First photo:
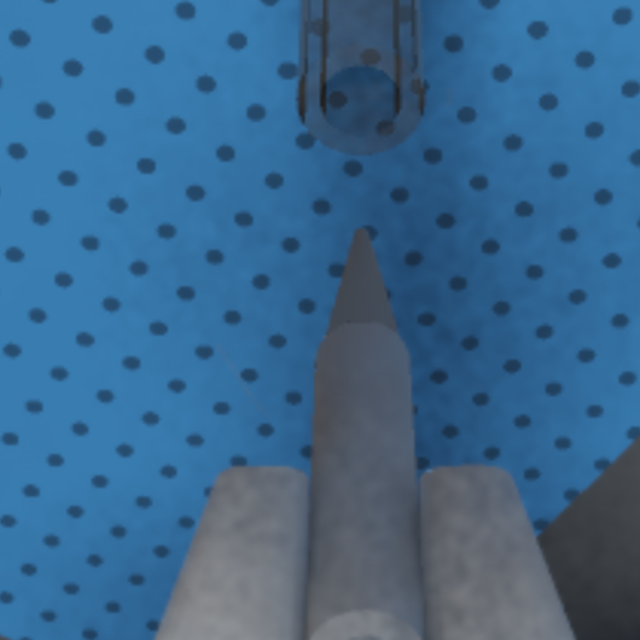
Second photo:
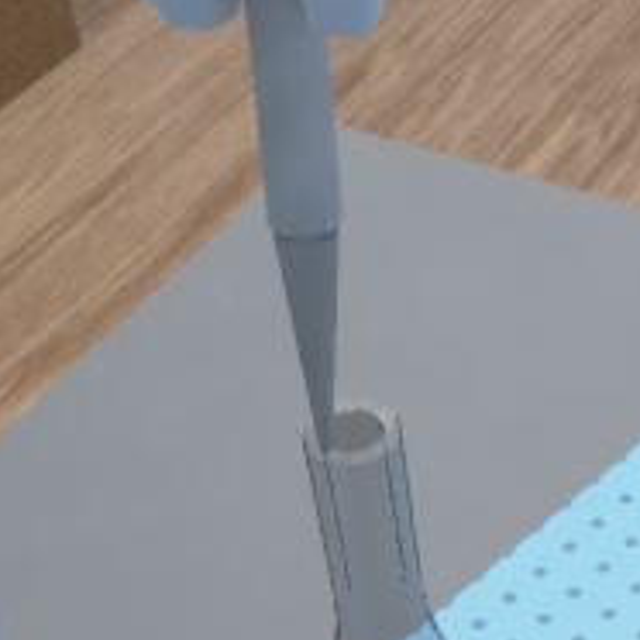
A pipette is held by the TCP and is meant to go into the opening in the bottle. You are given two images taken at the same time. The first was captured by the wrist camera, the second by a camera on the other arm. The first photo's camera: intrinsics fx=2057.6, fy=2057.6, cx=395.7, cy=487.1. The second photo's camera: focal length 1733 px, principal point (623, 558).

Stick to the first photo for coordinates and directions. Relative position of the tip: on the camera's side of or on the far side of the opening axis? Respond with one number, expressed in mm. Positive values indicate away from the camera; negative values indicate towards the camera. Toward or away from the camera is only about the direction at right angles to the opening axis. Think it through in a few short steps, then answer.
The first photo: tip at (361, 234), opening at (360, 101)
The second photo: tip at (326, 450), opening at (351, 431)
Let g be the gap along the axis, d the offset away from the first photo's camera, and s the offset to the right in the first photo
s ≈ 0.1 mm
In the first photo it looks 10.7 mm out along the axis: 0.53 g + 0.85 d = 10.7
In the second photo it looks -1.5 mm out along the axis: 0.75 g - 0.63 d - 0.21 s = -1.5
Solving: g = 5.6 mm, d = 9.1 mm
Final answer: +9.1
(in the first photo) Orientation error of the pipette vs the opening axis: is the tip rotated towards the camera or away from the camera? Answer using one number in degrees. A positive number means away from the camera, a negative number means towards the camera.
+13
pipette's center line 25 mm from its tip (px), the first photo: (362, 370)
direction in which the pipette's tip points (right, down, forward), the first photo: [-0.02, -0.49, 0.87]
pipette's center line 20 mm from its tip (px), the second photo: (308, 261)
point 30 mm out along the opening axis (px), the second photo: (310, 188)
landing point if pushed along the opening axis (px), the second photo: (333, 491)
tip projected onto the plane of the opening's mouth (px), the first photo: (361, 195)
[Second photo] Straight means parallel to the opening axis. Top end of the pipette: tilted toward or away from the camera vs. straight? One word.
away
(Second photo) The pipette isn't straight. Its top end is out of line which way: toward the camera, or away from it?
away
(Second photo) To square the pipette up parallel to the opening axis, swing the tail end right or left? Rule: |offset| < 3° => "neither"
left
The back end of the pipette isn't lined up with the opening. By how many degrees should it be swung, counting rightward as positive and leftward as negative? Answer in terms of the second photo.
-4°
